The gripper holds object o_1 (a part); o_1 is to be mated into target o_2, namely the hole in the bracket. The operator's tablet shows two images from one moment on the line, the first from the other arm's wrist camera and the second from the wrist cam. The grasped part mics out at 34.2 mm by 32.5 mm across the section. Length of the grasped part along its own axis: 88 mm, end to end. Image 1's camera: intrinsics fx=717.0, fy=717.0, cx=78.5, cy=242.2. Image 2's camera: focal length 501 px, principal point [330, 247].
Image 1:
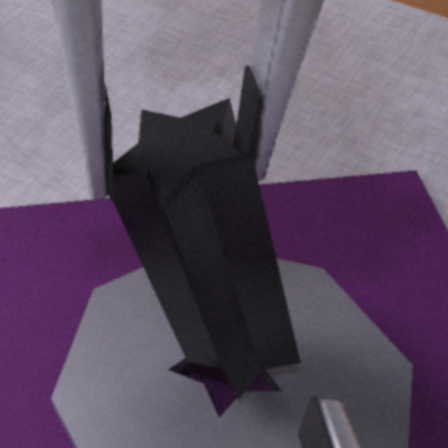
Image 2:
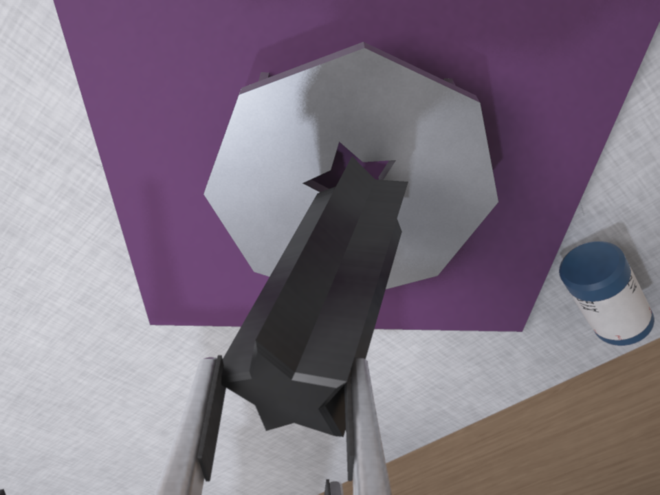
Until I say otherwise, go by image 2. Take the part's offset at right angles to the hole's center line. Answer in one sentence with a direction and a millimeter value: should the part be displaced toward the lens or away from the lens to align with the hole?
It should be displaced 1 mm toward the lens.

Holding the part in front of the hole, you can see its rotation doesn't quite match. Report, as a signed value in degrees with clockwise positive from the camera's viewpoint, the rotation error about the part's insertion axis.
-1.6 degrees

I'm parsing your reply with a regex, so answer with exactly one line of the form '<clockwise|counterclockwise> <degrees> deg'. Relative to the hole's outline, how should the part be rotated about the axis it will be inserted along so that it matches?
clockwise 1.6 deg

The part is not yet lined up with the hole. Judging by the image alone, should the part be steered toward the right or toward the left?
Toward the left

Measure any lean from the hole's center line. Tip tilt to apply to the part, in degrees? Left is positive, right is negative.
+15.7°

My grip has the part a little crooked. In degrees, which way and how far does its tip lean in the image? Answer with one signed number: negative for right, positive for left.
-15.7°

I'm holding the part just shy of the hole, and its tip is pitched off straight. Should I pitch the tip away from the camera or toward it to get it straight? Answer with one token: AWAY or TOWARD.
TOWARD

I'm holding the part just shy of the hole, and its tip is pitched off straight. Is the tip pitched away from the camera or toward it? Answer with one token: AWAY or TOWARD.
AWAY
